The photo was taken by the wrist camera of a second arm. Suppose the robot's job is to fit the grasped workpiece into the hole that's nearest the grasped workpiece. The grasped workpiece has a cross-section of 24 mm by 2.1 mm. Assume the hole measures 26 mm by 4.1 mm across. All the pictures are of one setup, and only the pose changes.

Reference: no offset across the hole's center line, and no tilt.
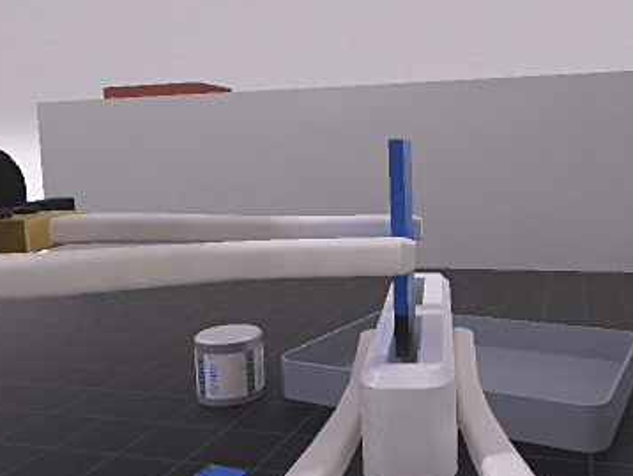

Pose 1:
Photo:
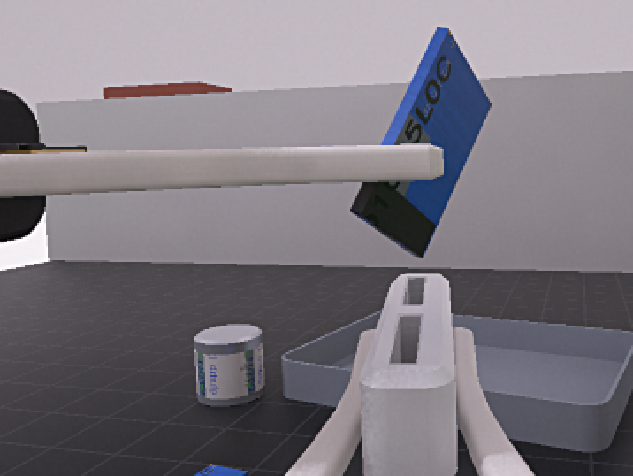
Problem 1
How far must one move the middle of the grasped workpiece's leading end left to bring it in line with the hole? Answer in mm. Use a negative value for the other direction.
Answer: -2
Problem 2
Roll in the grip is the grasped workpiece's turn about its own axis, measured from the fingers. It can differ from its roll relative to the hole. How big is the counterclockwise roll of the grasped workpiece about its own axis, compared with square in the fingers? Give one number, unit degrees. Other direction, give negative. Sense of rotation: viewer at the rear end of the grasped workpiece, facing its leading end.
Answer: -30
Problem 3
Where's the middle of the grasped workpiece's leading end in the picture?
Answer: (389, 237)
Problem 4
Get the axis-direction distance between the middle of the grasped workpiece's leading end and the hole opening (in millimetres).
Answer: 17
